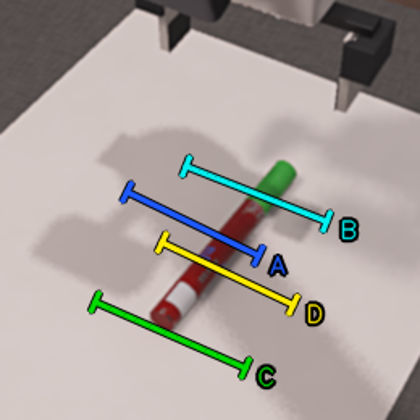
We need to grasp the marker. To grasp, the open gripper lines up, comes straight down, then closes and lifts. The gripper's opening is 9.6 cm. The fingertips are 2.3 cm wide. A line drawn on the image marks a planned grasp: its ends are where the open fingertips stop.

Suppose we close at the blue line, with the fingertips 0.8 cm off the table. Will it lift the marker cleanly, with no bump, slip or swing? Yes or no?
Yes
